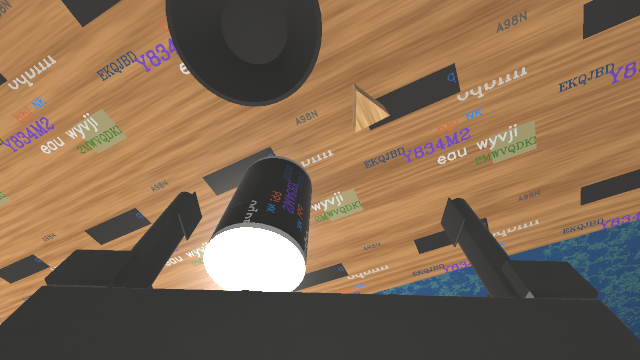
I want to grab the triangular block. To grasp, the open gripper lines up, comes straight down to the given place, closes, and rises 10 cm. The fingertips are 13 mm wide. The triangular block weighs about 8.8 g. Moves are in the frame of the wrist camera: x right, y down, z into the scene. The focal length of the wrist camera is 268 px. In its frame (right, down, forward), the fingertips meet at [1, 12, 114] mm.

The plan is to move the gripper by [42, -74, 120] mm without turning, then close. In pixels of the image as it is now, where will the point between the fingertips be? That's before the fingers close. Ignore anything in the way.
[369, 108]

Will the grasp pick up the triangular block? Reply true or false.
true

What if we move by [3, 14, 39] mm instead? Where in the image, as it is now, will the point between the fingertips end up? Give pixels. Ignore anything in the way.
[325, 225]

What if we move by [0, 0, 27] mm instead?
[321, 202]

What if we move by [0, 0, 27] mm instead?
[321, 202]

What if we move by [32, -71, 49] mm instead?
[373, 82]
